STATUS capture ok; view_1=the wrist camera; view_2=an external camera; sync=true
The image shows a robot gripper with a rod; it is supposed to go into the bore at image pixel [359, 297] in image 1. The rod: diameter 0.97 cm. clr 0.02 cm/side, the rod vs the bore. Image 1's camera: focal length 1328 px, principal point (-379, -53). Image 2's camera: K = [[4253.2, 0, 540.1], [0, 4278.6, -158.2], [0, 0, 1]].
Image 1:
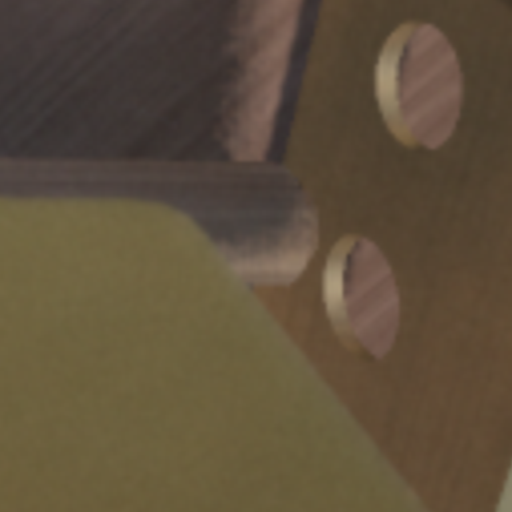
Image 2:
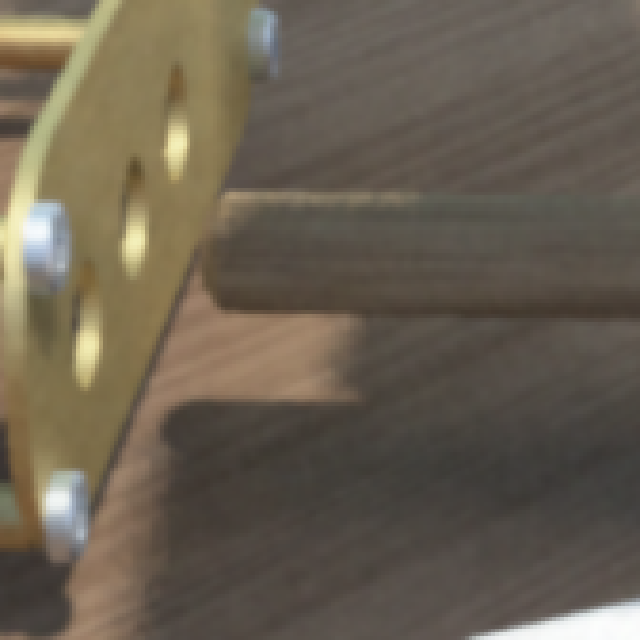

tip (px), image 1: (294, 223)
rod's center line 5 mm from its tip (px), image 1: (234, 222)
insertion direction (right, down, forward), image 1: [1.00, 0.02, 0.06]
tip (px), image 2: (207, 251)
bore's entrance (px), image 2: (133, 217)
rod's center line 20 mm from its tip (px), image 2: (453, 255)
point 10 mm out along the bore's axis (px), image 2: (253, 219)
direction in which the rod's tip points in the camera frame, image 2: [-0.99, -0.01, 0.10]
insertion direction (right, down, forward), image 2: [-0.99, -0.01, 0.10]
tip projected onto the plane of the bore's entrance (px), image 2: (116, 250)
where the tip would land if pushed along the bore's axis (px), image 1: (383, 224)
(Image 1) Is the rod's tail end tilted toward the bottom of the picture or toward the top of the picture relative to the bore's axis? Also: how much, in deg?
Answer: 0.0 degrees
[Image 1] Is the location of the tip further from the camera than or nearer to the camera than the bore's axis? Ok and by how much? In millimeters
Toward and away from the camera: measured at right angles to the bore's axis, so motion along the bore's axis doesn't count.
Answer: 4.3 mm nearer
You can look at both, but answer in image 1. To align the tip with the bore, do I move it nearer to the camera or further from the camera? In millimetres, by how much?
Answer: 4.3 mm further
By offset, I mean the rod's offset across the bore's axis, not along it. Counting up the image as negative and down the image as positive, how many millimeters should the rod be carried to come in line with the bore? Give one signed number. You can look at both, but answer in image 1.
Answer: +5.9 mm
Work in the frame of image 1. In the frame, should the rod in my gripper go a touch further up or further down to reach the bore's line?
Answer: down
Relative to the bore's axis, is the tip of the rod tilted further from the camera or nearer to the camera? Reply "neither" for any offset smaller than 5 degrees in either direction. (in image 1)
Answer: neither
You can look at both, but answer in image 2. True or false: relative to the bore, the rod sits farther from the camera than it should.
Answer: False
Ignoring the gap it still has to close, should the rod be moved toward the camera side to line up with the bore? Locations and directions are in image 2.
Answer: No
